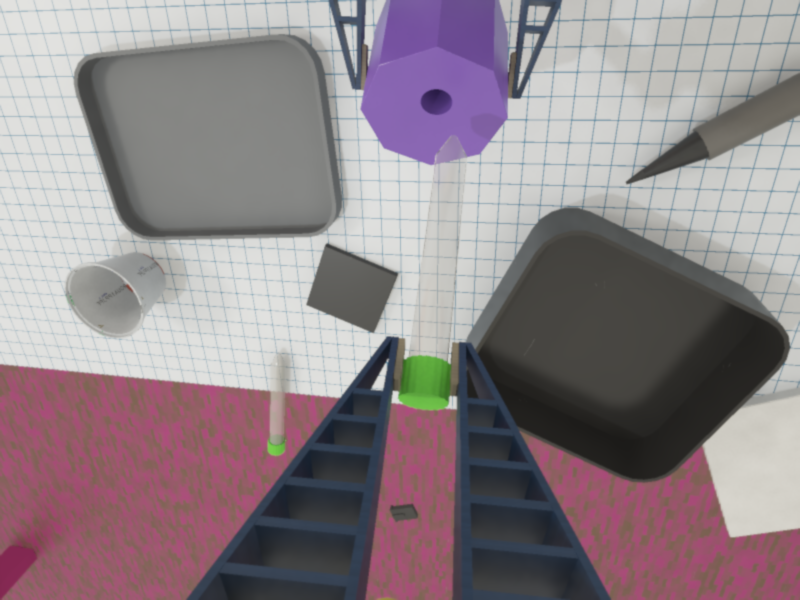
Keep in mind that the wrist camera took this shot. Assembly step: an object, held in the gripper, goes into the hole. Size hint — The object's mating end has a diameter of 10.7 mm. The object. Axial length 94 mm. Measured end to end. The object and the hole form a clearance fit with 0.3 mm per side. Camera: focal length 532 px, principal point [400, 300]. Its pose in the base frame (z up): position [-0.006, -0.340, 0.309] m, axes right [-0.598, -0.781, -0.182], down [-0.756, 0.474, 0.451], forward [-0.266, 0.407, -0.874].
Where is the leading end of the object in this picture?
[453, 138]
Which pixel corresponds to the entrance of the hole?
[436, 102]
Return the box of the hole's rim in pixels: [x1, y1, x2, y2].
[420, 89, 452, 114]
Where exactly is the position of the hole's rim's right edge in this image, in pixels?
[452, 103]
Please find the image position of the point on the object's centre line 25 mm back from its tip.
[447, 194]
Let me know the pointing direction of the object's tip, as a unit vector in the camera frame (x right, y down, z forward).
[0.13, -0.87, 0.48]
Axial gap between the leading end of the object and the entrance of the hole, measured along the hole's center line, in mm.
14 mm
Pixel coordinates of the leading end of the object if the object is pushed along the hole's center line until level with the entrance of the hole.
[455, 110]
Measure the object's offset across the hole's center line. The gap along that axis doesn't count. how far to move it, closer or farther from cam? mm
closer, 3 mm
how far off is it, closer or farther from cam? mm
farther, 3 mm
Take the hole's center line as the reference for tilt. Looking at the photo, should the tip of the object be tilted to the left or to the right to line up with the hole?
To the left.
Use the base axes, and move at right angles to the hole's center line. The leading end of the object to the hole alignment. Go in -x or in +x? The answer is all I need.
+x
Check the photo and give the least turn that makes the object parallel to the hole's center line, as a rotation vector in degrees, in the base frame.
[1, -1, 1]
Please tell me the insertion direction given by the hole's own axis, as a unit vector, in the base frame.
[0.47, -0.29, -0.83]
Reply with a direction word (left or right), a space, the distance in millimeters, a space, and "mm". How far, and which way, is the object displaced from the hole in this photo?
right 7 mm
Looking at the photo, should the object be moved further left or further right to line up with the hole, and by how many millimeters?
Further left, 7 mm
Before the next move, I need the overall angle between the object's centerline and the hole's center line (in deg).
2
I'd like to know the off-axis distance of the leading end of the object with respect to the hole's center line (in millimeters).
8
